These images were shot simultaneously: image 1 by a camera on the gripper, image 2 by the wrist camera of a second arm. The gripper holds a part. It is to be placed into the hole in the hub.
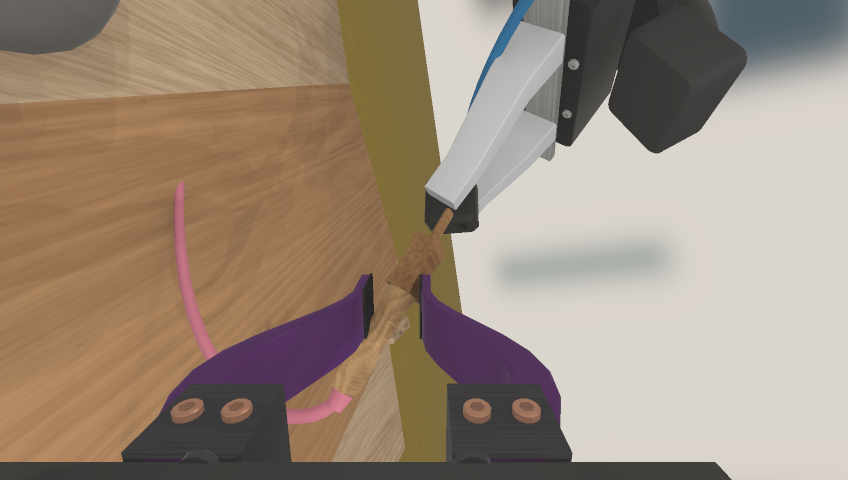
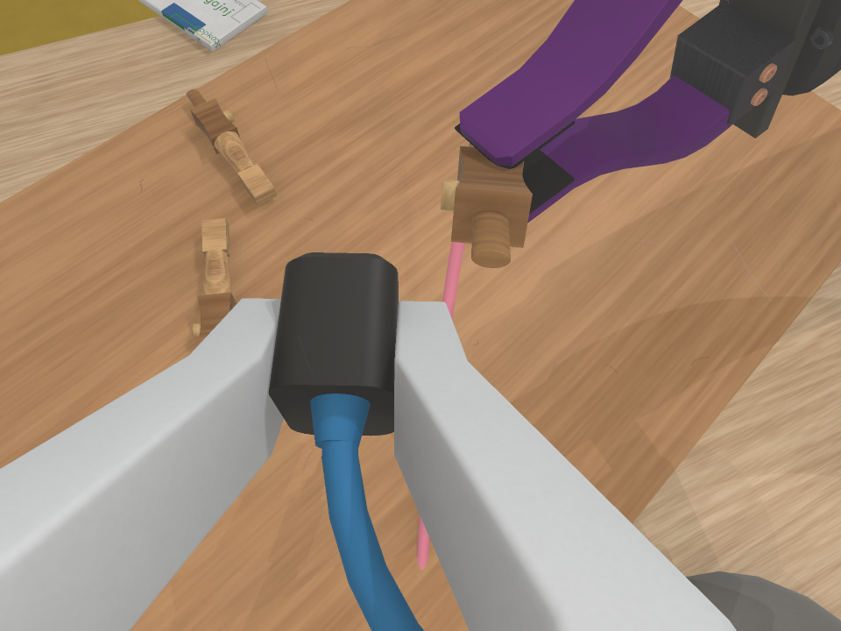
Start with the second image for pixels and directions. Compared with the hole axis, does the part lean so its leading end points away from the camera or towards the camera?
Towards
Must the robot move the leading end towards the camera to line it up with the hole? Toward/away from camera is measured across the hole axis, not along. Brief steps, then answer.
The second image: leading end at [491, 259], hole at [350, 271]
The first image: leading end at [449, 212], hole at [461, 226]
Let g be the gap along the axis, d the offset away from the second image's camera, and s the offset to the right in the second image
s ≈ 22.7 mm
In the second image it looks 3.8 mm out along the axis: 0.86 g - 0.51 d + 0.07 s = 3.8
In the first image it looks -4.7 mm across the axis (right is positive): -0.99 d - 0.14 s = -4.7
Solving: g = 3.5 mm, d = 1.5 mm
So: Yes
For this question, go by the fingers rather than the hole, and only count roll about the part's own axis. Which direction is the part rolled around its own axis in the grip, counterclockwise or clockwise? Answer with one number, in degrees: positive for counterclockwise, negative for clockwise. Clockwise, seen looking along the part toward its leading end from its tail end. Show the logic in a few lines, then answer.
Across its leading end, its midline runs from [471, 258] to [510, 261]
Square in the fingers, that would run from [471, 262] to [510, 257]
So it's rolled about 15° counterclockwise
So: 15
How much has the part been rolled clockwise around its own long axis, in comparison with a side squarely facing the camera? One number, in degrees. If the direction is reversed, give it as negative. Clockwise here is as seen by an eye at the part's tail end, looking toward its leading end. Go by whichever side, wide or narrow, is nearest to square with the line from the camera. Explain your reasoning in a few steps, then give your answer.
Across its leading end, its midline runs from [471, 258] to [510, 261]
Square to the camera, that would run from [471, 260] to [510, 259]
So it's rolled about 7° counterclockwise
So: -7
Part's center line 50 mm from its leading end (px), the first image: [384, 321]
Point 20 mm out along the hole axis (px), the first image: [461, 268]
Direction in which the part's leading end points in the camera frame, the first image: [0.49, -0.82, 0.30]
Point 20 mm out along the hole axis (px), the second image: [357, 173]
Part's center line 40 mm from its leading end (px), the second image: [489, 169]
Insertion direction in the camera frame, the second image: [-0.01, 0.89, -0.46]
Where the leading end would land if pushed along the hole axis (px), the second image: [491, 277]
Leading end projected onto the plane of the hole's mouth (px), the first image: [449, 204]
